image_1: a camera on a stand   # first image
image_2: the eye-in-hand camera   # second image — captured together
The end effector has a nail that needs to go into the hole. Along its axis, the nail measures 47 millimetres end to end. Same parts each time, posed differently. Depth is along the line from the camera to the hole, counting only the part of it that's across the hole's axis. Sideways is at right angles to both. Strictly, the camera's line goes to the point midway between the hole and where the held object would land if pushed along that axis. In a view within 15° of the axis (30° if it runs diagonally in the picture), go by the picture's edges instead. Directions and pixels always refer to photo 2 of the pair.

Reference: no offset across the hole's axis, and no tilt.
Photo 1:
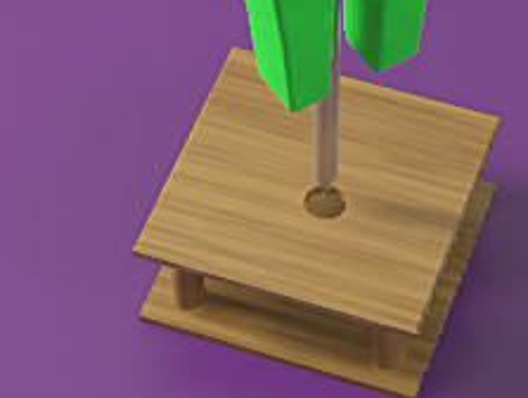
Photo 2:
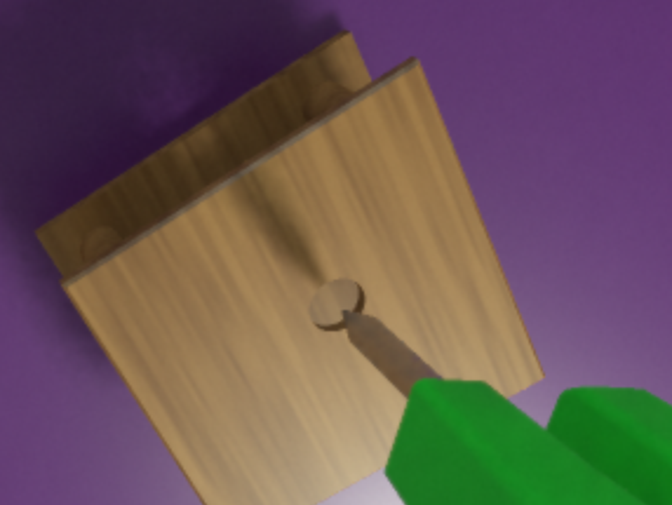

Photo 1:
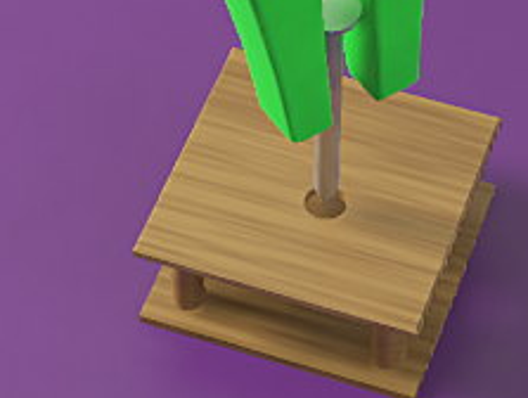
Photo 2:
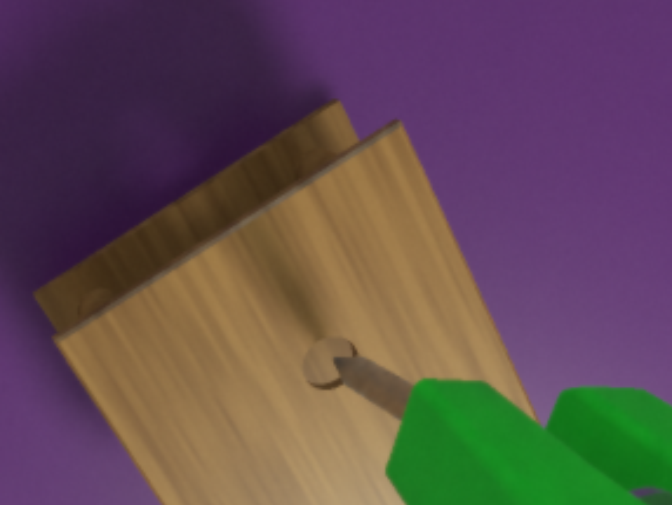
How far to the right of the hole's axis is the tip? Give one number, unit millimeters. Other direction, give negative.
0

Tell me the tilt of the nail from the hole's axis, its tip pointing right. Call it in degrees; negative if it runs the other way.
-3

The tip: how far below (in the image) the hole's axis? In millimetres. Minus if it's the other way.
-1

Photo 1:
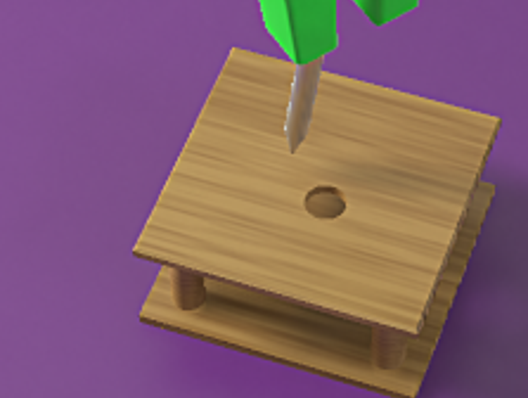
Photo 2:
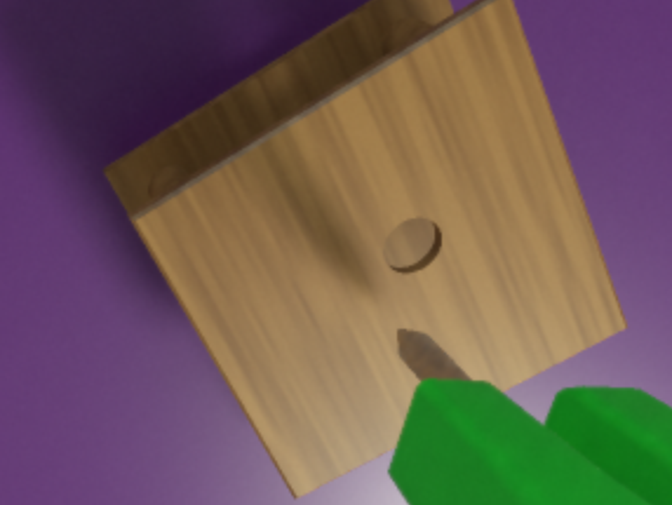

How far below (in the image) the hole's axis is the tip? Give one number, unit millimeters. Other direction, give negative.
7

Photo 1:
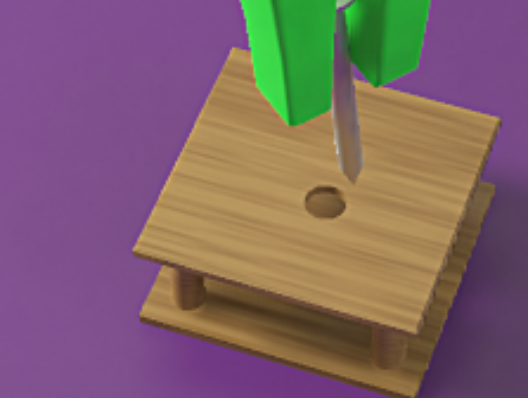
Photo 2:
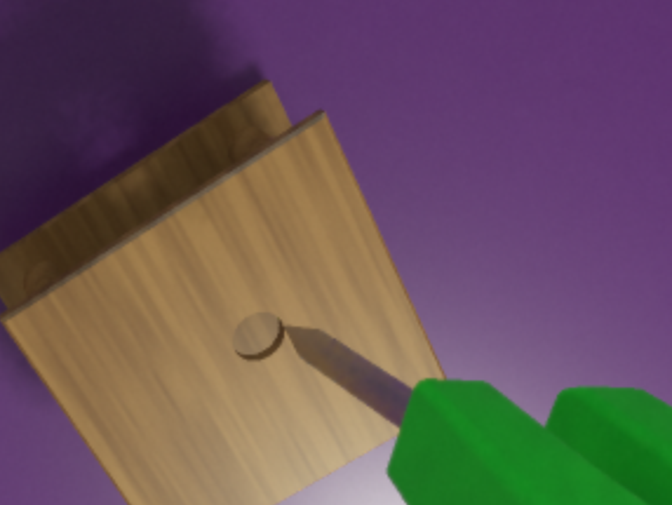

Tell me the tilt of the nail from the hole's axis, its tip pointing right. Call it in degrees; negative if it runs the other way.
-7

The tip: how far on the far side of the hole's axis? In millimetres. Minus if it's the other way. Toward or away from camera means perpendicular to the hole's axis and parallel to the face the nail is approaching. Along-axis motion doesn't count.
-4
